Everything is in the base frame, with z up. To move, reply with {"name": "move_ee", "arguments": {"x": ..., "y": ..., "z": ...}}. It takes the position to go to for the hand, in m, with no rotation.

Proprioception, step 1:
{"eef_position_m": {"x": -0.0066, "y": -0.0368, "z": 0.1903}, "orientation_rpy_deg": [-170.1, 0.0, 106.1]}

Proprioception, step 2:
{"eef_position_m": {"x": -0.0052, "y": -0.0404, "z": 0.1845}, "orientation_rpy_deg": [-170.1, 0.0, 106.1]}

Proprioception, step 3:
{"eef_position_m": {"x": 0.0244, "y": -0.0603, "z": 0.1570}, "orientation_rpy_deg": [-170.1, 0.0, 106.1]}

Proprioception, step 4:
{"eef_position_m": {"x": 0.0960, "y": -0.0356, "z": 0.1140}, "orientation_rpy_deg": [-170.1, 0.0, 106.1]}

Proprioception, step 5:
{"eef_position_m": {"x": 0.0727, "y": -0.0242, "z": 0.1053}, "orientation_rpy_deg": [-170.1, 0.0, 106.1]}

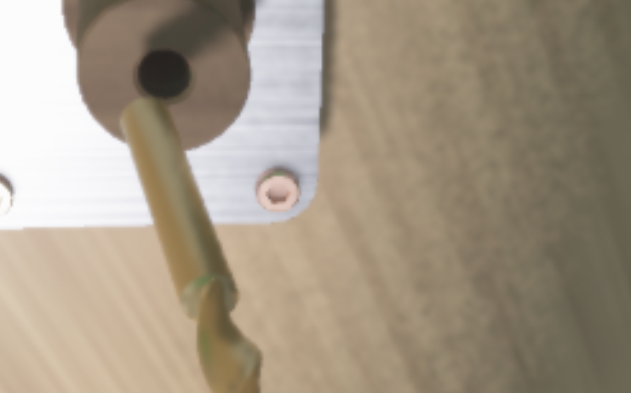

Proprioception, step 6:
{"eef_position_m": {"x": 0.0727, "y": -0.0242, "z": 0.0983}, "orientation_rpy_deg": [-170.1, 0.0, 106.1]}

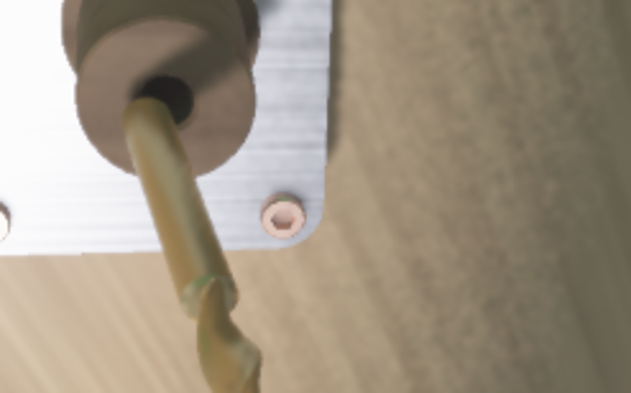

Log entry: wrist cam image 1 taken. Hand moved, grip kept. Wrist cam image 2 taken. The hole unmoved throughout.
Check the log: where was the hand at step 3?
{"x": 0.0244, "y": -0.0603, "z": 0.1570}
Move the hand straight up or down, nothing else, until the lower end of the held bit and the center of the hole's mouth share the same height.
{"name": "move_ee", "arguments": {"x": 0.0727, "y": -0.0242, "z": 0.0958}}
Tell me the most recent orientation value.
[-170.1, 0.0, 106.1]
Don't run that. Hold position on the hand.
{"name": "move_ee", "arguments": {"x": 0.0727, "y": -0.0242, "z": 0.0983}}
